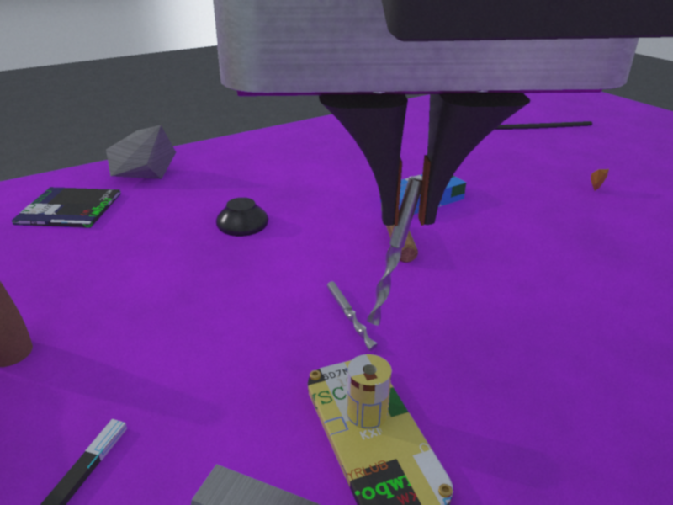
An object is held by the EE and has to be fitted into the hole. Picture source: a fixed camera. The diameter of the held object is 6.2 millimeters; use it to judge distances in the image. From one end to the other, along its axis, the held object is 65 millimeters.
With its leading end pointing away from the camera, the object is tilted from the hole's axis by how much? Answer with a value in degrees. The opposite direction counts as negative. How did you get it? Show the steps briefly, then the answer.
If it were straight, the object would be seen about 51° from end-on
It's seen about 66° from end-on
Its back end leans 66 - 51 = 15° further from the camera, so its leading end points nearer to the camera
So: -15
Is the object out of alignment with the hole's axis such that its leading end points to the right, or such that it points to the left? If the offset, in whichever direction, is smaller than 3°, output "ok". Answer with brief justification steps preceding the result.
Leading end at (372, 322)
50 mm back along its center line: (405, 214)
If it were straight, that would be at (378, 221)
The difference has a component of 27.7 px to the right
At about 2.54 px/mm, that's 27.7 / 2.54 = 10.9 mm
Its back end leans asin(10.9 / 50) = 13° that way, so its leading end points to the left
So: Left
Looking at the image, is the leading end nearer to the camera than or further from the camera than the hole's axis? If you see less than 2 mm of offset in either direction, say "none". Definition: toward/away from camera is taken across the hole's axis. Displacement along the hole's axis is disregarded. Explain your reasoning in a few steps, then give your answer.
Leading end at (372, 322), hole at (369, 369)
Gap along the axis ≈ 26.6 mm
Pushed straight in, it lands at (370, 367)
Its miss has a component of 1.6 px further from the camera
Scale that way ≈ 1.54 px/mm
Offset = 1.6 / 1.54 = 1.0 mm
So: none
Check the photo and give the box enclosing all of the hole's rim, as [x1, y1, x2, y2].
[362, 364, 376, 374]
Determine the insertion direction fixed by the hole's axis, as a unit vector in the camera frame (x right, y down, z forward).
[-0.01, 0.85, 0.53]
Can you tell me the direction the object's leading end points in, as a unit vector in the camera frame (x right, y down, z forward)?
[-0.25, 0.92, 0.31]
